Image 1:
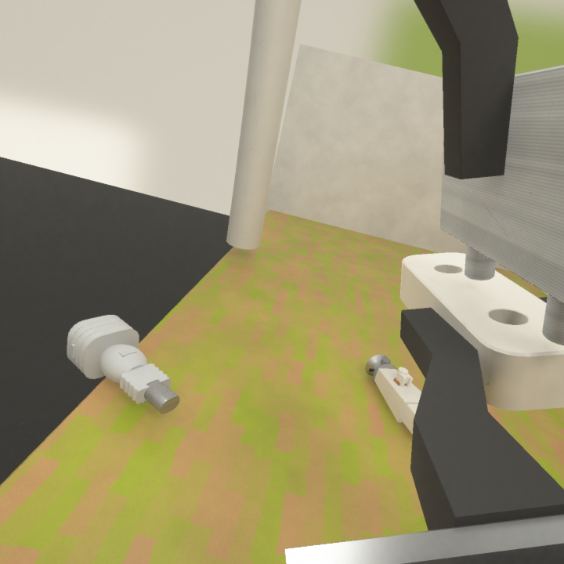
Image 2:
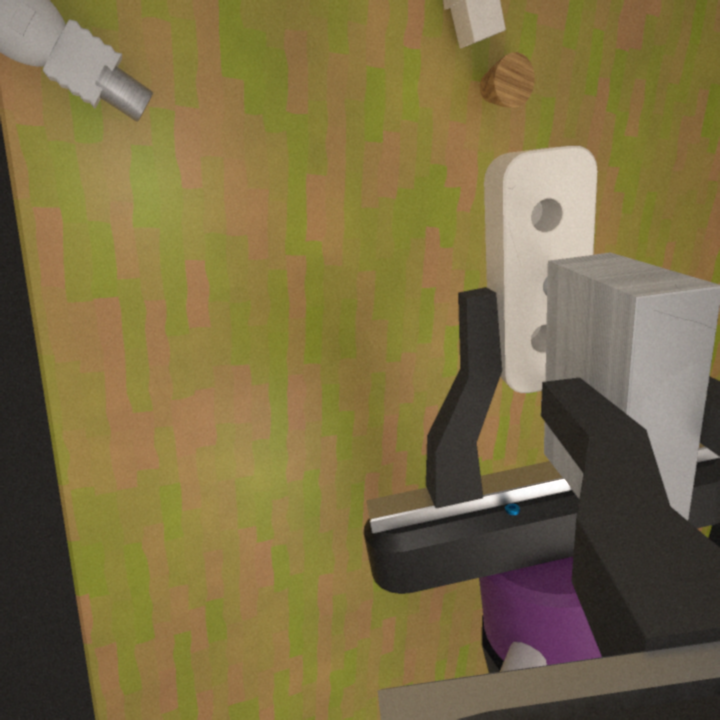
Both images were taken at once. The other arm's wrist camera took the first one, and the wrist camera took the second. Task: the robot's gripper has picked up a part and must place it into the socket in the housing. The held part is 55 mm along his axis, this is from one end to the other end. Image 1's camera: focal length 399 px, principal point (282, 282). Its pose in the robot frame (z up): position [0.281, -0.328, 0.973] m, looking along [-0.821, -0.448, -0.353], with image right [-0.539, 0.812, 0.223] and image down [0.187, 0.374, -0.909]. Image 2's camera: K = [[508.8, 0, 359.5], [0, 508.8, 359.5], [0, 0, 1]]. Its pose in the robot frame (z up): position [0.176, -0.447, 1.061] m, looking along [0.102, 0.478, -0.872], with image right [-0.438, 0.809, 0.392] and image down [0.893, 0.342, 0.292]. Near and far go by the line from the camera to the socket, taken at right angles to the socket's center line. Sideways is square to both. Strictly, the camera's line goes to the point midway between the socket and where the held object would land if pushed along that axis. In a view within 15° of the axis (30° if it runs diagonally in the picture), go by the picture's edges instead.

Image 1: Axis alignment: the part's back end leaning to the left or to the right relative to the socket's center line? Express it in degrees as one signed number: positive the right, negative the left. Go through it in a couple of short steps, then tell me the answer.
Leading end at (514, 301)
50 mm back along its center line: (539, 96)
If it were straight, that would be at (550, 95)
The difference has a component of 11.0 px to the left
At about 5.38 px/mm, that's 11.0 / 5.38 = 2.0 mm
Its back end leans asin(2.0 / 50) = 2° that way, so its leading end points to the right
Answer: -2
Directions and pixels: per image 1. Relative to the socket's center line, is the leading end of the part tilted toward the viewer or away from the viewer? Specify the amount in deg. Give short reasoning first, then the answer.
If it were straight, the part would be seen about 67° from end-on
It's seen about 66° from end-on
Its back end leans 67 - 66 = 1° toward the viewer, so its leading end points away from the viewer
Answer: 1° away
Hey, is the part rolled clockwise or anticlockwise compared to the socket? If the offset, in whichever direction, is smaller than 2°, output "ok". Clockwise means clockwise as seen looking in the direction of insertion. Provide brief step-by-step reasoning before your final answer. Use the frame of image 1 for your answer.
Across its leading end, its midline runs from (499, 303) to (529, 300)
Matched to the socket, that would run from (499, 303) to (529, 300)
So it's rolled about 0°
Answer: ok
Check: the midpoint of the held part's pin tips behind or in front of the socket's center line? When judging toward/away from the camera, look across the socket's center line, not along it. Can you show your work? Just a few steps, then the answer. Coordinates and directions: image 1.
Image 1: leading end at (514, 301), socket at (474, 289)
Image 2: leading end at (554, 344), socket at (546, 279)
Let g be the gap along the axis, d the offset away from image 1's camera, and s the offset to the right in image 1
s ≈ 10.8 mm
In image 1 it looks -2.2 mm out along the axis: 0.93 g + 0.37 d - 0.02 s = -2.2
In image 2 it looks 16.9 mm across the axis (down is positive): -1.0 d + 0.02 s = 16.9
Solving: g = 4.5 mm, d = -16.7 mm
Answer: In front
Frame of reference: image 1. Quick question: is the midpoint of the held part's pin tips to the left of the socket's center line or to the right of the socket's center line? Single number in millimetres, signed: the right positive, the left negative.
10.8
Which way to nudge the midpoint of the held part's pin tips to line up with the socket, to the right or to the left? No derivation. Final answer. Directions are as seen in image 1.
Left
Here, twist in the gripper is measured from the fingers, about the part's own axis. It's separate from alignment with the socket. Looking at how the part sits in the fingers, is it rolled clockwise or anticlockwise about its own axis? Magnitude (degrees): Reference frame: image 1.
1° anticlockwise
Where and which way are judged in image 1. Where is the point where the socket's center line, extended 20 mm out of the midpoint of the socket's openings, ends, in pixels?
(481, 227)
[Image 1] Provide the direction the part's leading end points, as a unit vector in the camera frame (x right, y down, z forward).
[0.11, 0.92, 0.37]
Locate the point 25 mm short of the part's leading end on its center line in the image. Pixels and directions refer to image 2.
(594, 375)
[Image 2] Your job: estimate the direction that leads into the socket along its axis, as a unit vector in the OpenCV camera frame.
[-0.12, -0.35, 0.93]
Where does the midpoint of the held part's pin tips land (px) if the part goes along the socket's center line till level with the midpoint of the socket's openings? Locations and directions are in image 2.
(547, 340)
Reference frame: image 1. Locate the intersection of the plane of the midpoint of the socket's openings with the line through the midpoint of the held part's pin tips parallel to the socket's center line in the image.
(512, 317)
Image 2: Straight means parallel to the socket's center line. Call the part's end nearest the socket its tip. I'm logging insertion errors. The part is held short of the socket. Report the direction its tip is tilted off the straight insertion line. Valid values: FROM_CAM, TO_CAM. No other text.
FROM_CAM
